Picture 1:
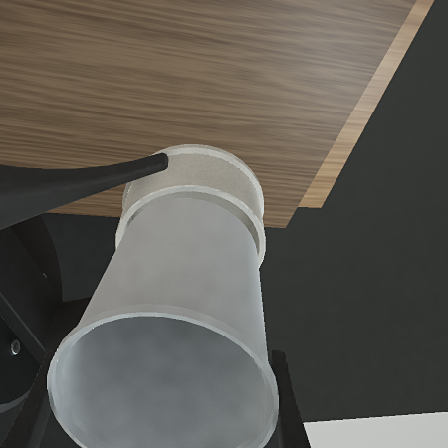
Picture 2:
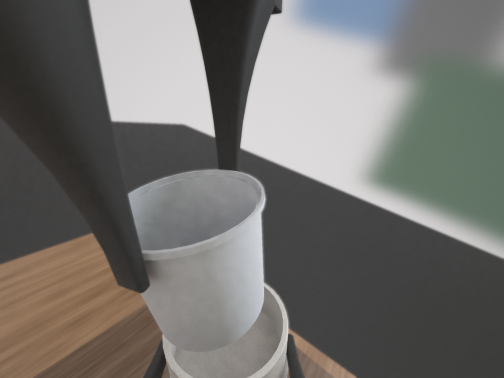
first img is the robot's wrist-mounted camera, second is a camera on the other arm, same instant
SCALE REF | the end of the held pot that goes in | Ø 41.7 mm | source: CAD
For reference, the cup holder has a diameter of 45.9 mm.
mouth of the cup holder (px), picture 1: [190, 248]
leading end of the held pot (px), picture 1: [189, 256]
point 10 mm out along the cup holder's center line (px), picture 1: [189, 271]
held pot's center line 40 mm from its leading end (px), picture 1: [165, 382]
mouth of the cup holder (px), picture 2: [226, 318]
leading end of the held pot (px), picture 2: [212, 295]
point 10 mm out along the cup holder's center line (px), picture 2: [225, 300]
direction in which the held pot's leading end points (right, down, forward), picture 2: [0.10, 0.89, 0.44]
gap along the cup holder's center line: 10.0 mm
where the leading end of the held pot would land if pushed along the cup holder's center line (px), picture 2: [213, 313]
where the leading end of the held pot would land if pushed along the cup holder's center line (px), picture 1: [190, 233]
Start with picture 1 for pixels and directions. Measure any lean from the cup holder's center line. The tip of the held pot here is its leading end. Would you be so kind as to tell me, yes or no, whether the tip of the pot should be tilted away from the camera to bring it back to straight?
No
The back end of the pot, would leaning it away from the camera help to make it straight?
Yes
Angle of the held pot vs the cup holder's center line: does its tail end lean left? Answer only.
yes
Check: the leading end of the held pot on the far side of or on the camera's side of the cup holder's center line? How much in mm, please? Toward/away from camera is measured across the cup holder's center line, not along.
camera's side, 6.0 mm
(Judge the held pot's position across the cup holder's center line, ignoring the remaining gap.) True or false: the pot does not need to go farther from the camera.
False
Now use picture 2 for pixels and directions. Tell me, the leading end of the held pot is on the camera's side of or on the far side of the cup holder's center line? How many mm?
far side, 3.3 mm
